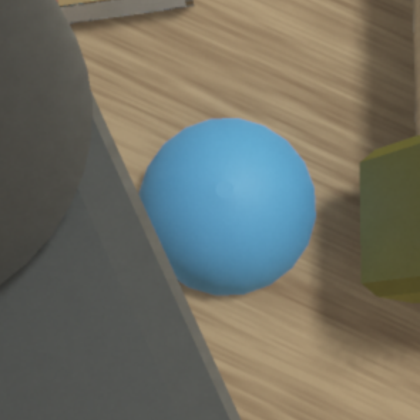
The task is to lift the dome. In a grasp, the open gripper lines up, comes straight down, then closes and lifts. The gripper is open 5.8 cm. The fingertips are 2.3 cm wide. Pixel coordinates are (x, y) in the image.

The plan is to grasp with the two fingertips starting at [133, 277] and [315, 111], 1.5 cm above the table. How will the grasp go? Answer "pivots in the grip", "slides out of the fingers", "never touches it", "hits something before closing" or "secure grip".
slides out of the fingers
